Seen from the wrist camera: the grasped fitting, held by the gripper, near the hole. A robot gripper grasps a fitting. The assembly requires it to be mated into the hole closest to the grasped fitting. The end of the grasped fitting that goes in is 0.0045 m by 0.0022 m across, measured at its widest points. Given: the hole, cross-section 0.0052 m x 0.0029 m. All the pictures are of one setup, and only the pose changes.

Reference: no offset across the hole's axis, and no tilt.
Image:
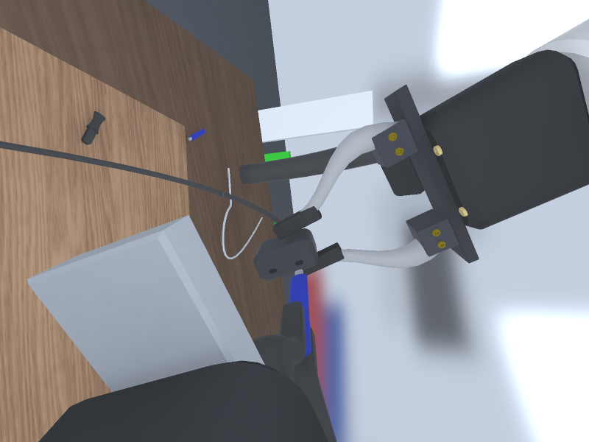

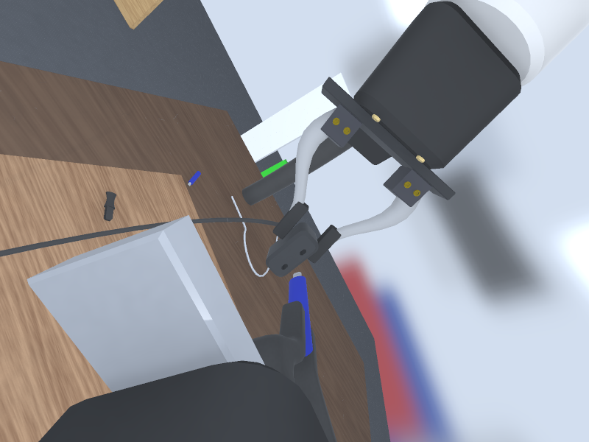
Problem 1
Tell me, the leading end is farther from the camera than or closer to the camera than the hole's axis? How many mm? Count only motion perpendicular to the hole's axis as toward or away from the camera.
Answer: Closer, 0.6 mm

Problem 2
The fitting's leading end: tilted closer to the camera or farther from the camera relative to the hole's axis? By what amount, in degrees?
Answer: Farther, 1°

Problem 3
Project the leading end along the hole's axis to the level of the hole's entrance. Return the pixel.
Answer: (297, 251)

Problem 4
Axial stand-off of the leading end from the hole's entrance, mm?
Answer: 29.8 mm
